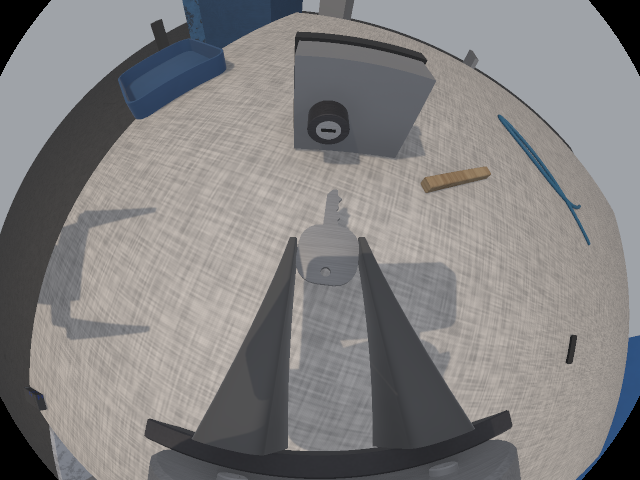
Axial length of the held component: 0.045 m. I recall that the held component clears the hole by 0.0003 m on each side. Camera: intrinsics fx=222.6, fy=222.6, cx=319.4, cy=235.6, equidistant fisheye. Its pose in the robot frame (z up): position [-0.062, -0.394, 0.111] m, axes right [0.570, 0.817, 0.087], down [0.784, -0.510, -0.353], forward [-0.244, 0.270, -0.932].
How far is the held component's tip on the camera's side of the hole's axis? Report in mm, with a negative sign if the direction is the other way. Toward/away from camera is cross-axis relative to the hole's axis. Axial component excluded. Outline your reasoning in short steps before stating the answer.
Tip at (335, 190), hole at (328, 130)
Gap along the axis ≈ 31.9 mm
Pushed straight in, it lands at (334, 143)
Its miss has a component of 12.6 px away from the camera
Scale that way ≈ 1.3 px/mm
Offset = 12.6 / 1.3 = 9.7 mm
Answer: -9.7
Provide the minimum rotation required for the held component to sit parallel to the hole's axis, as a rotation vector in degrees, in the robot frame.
[0, 0, 7]
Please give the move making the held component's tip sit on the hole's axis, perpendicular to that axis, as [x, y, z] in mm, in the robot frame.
[-2.4, -3.4, 9.2]
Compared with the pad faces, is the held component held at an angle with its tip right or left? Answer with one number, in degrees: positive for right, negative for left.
7
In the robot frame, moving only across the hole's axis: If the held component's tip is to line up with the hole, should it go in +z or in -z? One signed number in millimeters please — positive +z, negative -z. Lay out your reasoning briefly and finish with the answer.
Move right ≈ -2.8 mm, along [0.58, 0.80, 0.15]
Move away from the camera ≈ -9.7 mm, along [0.08, 0.12, -0.99]
z: -2.8 × 0.15 + -9.7 × -0.99 = 9.2 mm
Answer: 9.2
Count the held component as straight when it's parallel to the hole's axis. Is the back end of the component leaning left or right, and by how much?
Left, 7°
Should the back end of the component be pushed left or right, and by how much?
Right, 7°
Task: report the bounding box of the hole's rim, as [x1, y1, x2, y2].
[320, 128, 336, 132]
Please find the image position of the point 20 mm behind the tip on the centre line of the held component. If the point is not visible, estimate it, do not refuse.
(330, 228)
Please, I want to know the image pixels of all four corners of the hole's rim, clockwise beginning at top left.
(321, 128), (336, 129), (335, 132), (320, 131)
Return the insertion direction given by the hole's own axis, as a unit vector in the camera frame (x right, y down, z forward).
[0.01, -0.93, 0.36]
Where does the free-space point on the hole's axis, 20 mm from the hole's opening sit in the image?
(328, 158)
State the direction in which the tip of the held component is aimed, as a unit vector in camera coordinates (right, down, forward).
[0.13, -0.92, 0.36]
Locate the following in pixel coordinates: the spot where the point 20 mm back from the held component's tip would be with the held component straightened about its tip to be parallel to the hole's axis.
(336, 229)
